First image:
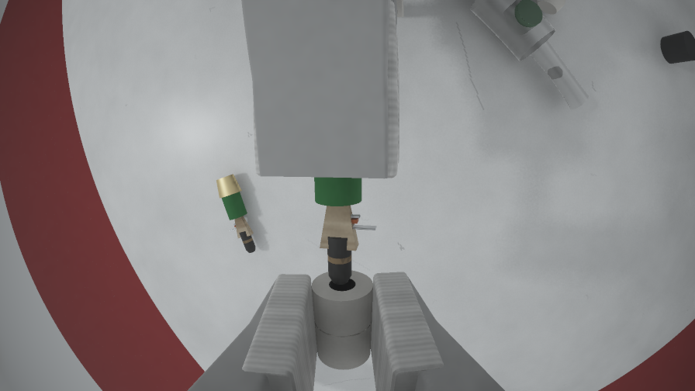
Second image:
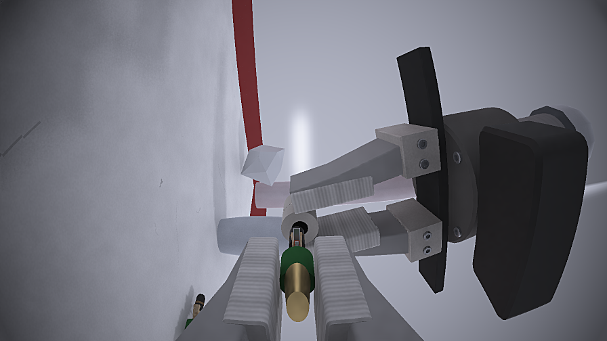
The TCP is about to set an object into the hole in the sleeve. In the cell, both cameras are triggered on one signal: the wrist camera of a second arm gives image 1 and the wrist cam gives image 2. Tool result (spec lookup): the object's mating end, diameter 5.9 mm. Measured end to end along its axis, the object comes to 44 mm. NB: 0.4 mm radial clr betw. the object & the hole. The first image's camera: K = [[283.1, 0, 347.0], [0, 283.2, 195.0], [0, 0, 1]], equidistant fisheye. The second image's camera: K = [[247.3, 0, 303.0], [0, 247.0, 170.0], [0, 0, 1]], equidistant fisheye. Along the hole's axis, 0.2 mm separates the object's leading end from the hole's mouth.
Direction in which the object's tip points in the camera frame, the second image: [-0.03, -0.24, 0.97]
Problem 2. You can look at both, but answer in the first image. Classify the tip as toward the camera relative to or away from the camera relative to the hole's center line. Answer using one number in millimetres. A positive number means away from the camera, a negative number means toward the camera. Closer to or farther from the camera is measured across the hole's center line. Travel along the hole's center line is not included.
1
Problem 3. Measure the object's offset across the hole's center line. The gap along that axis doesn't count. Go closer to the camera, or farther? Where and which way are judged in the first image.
Closer.
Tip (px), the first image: [340, 280]
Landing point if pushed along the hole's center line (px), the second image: [296, 230]
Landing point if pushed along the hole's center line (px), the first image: [340, 281]
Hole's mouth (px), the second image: [299, 228]
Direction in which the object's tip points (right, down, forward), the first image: [0.01, 0.97, 0.23]
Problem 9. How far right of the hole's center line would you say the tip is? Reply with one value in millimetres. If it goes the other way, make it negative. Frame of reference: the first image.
0
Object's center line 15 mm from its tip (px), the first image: [338, 225]
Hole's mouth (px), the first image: [342, 284]
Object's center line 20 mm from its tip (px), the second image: [297, 257]
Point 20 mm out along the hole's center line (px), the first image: [340, 206]
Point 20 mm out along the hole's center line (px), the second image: [300, 255]
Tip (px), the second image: [296, 230]
